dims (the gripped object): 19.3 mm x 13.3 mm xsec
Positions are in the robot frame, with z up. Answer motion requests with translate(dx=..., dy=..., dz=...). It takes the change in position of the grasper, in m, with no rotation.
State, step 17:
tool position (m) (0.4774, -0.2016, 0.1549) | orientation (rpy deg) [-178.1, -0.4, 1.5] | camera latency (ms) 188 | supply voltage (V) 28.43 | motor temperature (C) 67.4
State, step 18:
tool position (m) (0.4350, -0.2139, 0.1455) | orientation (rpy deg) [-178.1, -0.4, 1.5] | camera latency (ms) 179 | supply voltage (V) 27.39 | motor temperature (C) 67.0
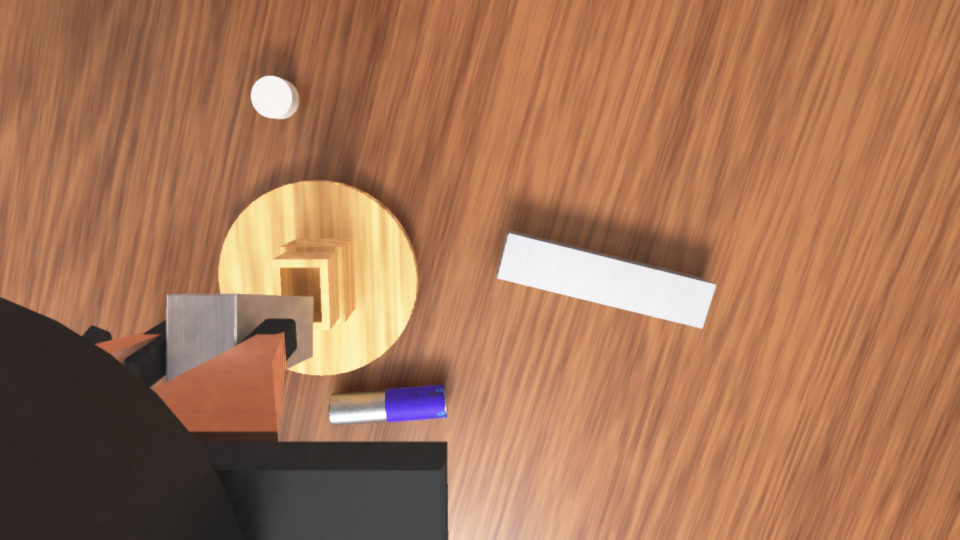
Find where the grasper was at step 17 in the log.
(0.4774, -0.2016, 0.1549)
